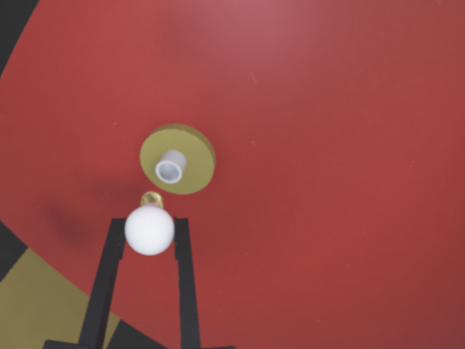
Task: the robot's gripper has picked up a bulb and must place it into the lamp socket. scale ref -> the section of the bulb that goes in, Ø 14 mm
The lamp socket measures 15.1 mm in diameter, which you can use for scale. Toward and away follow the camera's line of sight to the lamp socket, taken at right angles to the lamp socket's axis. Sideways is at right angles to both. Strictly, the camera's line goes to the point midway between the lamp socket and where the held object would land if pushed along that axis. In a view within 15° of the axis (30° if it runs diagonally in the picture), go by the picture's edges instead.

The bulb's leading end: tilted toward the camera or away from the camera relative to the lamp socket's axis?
Away
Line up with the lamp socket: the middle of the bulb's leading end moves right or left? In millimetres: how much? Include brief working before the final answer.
Leading end at (152, 200), lamp socket at (168, 172)
Gap along the axis ≈ 32.5 mm
Pushed straight in, it lands at (167, 171)
Its miss has a component of 1.4 px left
Scale that way ≈ 1.42 px/mm
Offset = 1.4 / 1.42 = 1.0 mm
=> Right, 1.0 mm
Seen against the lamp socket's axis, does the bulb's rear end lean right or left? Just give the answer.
Right
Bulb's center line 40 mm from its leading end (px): (148, 241)
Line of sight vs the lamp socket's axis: 38 degrees
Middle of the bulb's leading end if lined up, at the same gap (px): (153, 201)
